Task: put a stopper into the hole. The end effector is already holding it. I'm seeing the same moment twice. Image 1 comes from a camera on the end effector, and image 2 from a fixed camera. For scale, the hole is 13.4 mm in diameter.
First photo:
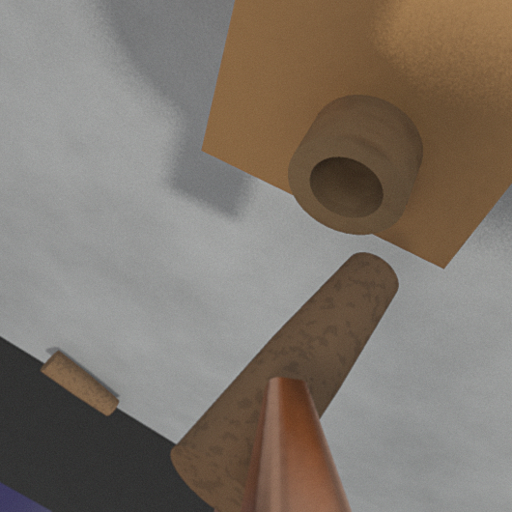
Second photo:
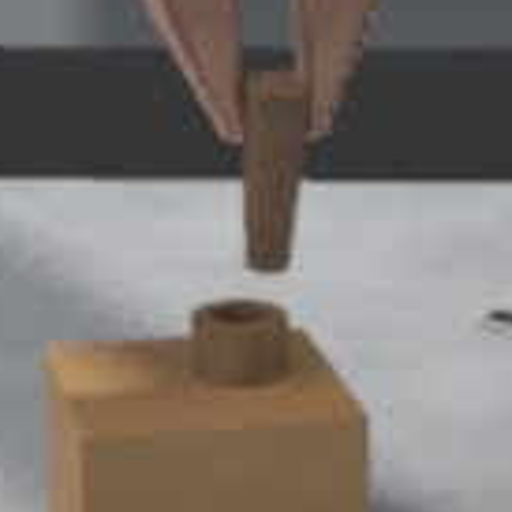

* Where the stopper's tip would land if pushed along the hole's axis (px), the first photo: (383,245)
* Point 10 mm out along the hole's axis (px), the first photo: (327,226)
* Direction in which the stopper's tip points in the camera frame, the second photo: [-0.05, 0.86, 0.50]

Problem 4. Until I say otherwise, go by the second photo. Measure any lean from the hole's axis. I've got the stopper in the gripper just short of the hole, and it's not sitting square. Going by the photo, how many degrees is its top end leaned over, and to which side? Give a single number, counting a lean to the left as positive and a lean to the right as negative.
-3°

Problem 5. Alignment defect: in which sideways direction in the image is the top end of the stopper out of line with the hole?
Right
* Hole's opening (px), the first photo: (345,188)
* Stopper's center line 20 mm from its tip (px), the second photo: (271,183)
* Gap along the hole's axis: 8 mm
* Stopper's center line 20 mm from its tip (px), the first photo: (312,354)
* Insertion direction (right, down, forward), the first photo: [0.31, -0.65, 0.70]

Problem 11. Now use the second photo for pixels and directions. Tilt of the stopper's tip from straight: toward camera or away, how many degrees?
Away, 13°
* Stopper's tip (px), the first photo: (372,276)
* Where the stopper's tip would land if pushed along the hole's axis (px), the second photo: (267,296)
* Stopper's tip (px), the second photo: (267,263)
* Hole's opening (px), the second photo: (239,314)

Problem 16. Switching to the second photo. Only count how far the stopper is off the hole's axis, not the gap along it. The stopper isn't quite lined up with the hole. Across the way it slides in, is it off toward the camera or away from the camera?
away

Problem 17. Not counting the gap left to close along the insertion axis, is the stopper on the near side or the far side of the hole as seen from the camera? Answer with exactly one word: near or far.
far
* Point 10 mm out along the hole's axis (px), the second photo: (239,270)
